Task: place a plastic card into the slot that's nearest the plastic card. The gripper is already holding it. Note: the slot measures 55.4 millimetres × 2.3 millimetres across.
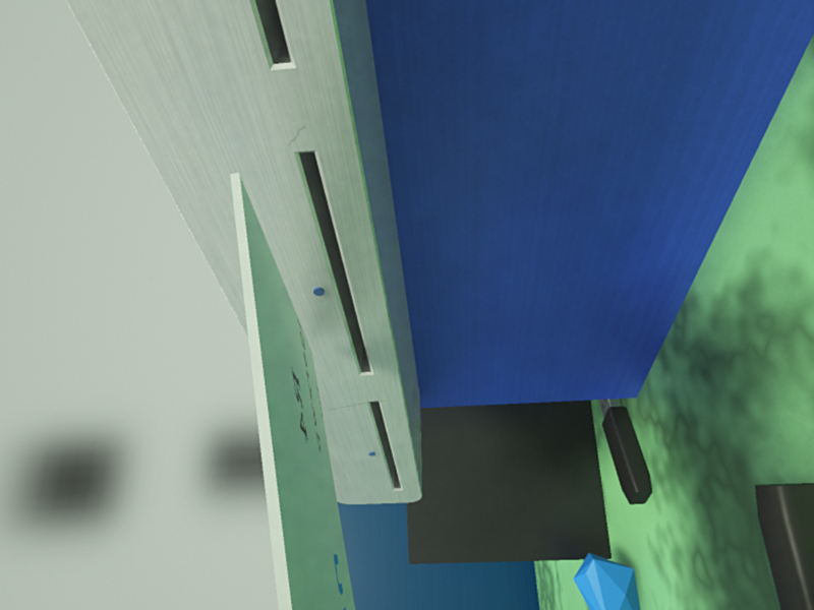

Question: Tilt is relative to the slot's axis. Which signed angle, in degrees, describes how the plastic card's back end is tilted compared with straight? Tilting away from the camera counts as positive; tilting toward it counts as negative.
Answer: +13°
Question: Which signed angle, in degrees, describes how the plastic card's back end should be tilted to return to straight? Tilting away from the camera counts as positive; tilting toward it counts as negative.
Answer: -13°
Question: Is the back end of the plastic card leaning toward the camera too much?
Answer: No
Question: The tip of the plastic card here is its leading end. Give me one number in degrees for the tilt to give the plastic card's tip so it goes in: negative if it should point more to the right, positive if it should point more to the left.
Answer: -17°
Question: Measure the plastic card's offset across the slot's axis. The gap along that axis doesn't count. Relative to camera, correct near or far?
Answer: Far
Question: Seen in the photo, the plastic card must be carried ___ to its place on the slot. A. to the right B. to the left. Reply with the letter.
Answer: A
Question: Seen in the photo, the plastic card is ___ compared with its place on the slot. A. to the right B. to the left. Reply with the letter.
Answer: B
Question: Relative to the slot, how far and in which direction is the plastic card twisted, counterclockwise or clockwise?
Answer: It's twisted 5° clockwise.
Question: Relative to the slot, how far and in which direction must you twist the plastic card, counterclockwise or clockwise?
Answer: Twist it 5° counterclockwise.
